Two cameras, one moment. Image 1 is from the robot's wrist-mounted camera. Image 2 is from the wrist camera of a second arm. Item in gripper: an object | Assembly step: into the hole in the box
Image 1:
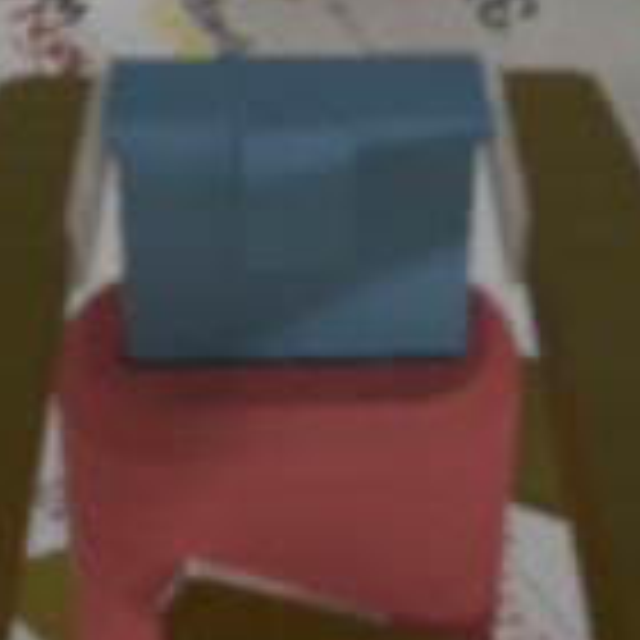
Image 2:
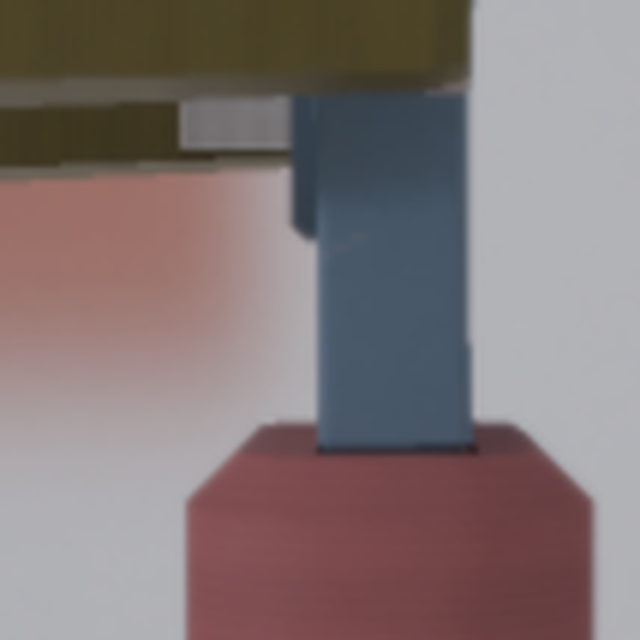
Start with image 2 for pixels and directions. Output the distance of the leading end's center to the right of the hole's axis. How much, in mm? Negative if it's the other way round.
0
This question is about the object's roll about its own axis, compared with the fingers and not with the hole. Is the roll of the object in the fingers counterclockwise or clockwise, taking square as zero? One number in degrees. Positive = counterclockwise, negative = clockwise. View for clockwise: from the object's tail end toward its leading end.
1.4
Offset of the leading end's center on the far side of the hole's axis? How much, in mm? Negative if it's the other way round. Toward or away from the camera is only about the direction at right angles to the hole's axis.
0
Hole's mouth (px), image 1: (292, 325)
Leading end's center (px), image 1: (295, 324)
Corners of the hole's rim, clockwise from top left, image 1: (126, 292), (453, 285), (465, 360), (119, 368)
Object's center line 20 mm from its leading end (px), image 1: (297, 102)
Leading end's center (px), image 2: (393, 433)
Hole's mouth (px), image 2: (395, 436)
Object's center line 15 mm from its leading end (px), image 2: (391, 128)
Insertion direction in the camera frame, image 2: [0.01, 1.00, -0.04]
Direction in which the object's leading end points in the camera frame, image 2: [0.01, 1.00, -0.04]
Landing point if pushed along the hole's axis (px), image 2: (393, 436)
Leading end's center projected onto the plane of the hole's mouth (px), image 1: (295, 326)
